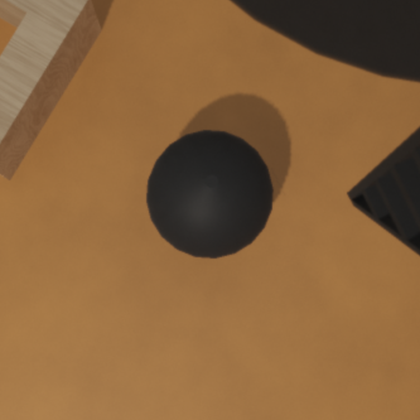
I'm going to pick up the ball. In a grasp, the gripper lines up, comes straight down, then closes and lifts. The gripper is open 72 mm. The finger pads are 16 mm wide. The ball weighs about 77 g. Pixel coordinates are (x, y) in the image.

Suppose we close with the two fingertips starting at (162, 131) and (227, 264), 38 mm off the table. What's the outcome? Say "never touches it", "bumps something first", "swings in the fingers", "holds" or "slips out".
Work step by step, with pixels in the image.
Way in: clear.
The fingers overlap it by 25 mm from their tips.
Width at the pads: 60 mm
Once gripped, the pads press on it about 10° from head-on.
Weight: about 77 g
Center of mass: (209, 195), 8 mm horizontally from the middle of where it's gripped
The pads can hold that.
Answer: holds
